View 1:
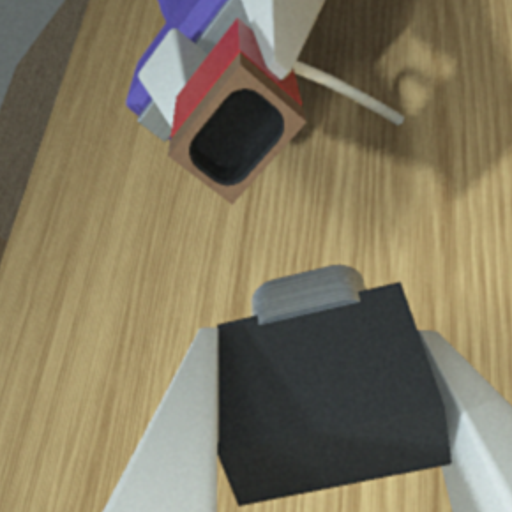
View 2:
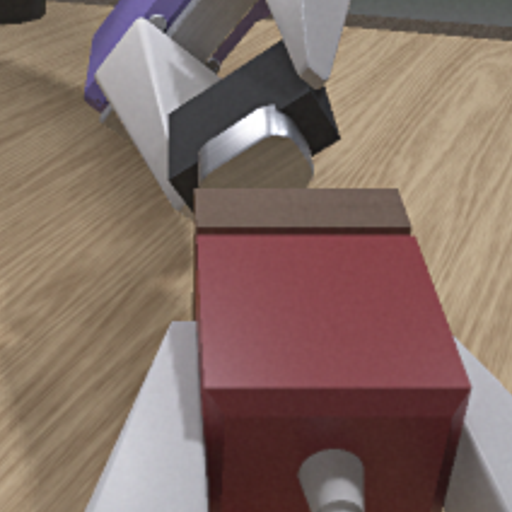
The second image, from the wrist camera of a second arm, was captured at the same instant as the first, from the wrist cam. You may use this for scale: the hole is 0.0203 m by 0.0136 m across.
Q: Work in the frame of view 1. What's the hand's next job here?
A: Twist the gripped component 35° anticlockwise, as seen from its tail end. Move the gripped component 11 mm to the left and 12 mm nearer to the camera. Then push it straight in.
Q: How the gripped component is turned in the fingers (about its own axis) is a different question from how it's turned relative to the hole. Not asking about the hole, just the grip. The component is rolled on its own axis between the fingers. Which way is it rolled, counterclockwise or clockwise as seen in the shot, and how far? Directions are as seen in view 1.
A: Counterclockwise, 17°
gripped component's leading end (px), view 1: [309, 301]
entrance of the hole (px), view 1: [236, 139]
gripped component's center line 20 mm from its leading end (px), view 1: [321, 372]
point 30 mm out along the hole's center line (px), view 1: [238, 198]
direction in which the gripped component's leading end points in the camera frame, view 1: [-0.03, -0.62, 0.78]
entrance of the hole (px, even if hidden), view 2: [290, 252]
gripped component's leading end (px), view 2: [256, 181]
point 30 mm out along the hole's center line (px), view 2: [271, 150]
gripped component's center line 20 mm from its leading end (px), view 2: [249, 134]
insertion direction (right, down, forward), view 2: [0.00, 0.62, -0.78]
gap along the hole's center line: 50 mm
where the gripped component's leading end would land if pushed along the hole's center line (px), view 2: [281, 350]
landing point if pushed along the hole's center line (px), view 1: [289, 181]
